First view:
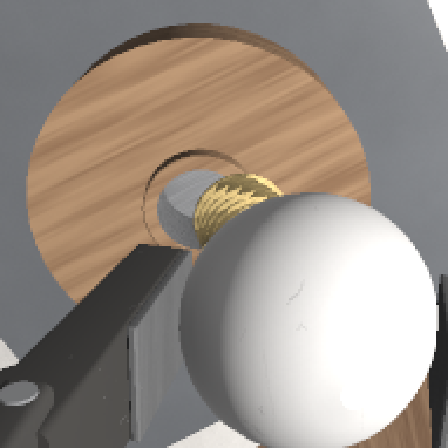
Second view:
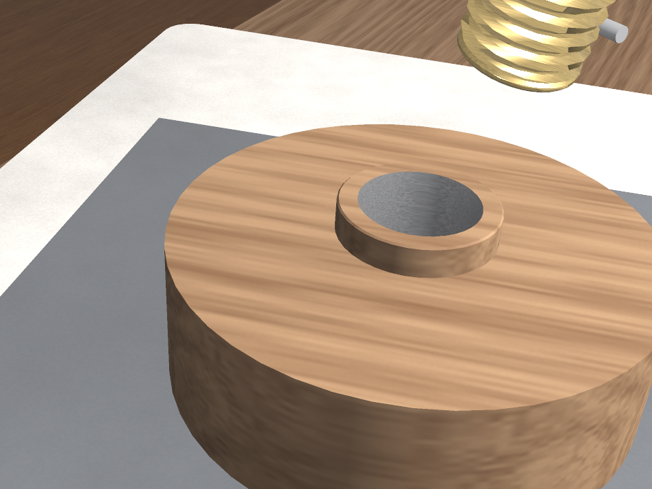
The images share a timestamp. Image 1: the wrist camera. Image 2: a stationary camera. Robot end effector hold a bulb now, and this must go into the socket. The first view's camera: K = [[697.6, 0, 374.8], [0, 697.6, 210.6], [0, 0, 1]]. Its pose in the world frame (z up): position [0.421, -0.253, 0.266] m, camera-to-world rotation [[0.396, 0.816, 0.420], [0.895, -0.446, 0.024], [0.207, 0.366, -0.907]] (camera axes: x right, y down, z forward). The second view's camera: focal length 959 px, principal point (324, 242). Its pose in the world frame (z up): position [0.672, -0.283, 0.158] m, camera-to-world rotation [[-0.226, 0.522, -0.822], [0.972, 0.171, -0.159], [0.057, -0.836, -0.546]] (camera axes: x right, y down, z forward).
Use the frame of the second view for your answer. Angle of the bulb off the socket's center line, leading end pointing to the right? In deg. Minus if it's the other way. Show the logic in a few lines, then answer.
Leading end at (516, 58)
10 mm back along its center line: (534, 13)
If it were straight, that would be at (524, 9)
The difference has a component of 9.8 px to the right
At about 5.27 px/mm, that's 9.8 / 5.27 = 1.9 mm
Its tail end leans asin(1.9 / 10) = 11° that way, so its leading end points to the left
Answer: -11
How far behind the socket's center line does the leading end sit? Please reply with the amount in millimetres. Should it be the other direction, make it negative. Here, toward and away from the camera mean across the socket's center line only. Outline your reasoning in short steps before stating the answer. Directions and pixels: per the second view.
The second view: leading end at (516, 58), socket at (420, 202)
The first view: leading end at (239, 215), socket at (201, 210)
Let g be the gap along the axis, d the offset away from the second view's camera, and s the offset to the right in the second view
s ≈ 15.0 mm
In the second view it looks 30.8 mm out along the axis: 0.86 g + 0.5 d - 0.02 s = 30.8
In the first view it looks 1.0 mm out along the axis: 0.37 g - 0.77 d - 0.52 s = 1.0
Solving: g = 33.5 mm, d = 4.6 mm
Answer: 4.6
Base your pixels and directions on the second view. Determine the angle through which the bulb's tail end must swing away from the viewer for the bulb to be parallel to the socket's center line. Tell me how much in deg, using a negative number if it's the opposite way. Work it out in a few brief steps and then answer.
Leading end at (516, 58)
10 mm back along its center line: (534, 13)
If it were straight, that would be at (524, 9)
The difference has a component of 2.0 px toward the viewer
At about 1.71 px/mm, that's 2.0 / 1.71 = 1.2 mm
Its tail end leans asin(1.2 / 10) = 7° that way, so its leading end points away from the viewer
Answer: 7
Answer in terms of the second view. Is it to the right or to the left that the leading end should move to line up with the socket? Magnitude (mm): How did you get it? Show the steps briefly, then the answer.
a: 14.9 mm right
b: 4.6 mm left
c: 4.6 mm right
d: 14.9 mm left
Leading end at (516, 58), socket at (420, 202)
Gap along the axis ≈ 33.4 mm
Pushed straight in, it lands at (490, 202)
Its miss has a component of 69.5 px to the right
Scale that way ≈ 4.65 px/mm
Offset = 69.5 / 4.65 = 14.9 mm
Answer: d
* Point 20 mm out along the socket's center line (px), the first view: (200, 235)
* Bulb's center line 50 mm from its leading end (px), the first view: (299, 302)
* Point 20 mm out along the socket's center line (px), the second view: (431, 118)
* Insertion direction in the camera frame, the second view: [-0.06, 0.84, 0.55]
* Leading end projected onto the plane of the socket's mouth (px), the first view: (236, 176)
